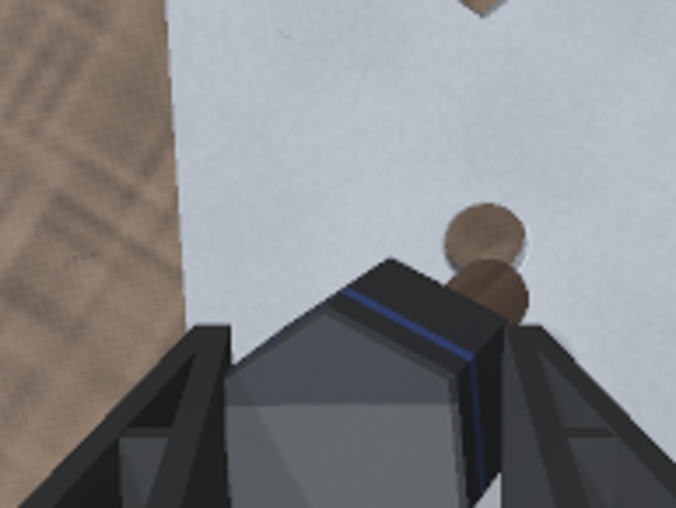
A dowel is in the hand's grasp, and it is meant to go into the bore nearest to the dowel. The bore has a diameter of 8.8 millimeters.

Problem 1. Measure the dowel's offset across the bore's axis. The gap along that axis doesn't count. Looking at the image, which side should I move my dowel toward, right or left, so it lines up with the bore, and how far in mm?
Right, 1 mm
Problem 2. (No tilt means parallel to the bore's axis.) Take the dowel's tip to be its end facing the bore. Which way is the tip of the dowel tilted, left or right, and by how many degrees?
Right, 17 degrees
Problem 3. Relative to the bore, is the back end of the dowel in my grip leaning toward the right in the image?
No
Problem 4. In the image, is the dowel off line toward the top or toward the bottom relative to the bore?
Toward the bottom
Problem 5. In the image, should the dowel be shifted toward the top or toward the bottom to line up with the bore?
Toward the top
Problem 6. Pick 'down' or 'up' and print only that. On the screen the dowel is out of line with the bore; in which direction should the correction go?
up
